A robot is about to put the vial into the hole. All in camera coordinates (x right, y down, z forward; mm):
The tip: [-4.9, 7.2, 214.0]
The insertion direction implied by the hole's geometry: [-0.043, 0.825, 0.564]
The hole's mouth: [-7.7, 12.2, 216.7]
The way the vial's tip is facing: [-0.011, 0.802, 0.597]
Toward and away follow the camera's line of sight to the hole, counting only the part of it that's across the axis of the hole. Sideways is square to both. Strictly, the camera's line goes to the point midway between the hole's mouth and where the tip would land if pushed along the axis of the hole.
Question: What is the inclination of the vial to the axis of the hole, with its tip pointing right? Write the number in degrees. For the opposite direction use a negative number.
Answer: 2

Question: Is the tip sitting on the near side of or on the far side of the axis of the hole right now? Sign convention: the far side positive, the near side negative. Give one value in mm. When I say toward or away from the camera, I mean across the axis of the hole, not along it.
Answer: 0.6

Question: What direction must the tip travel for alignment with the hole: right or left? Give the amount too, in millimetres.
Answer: Left, 2.6 mm
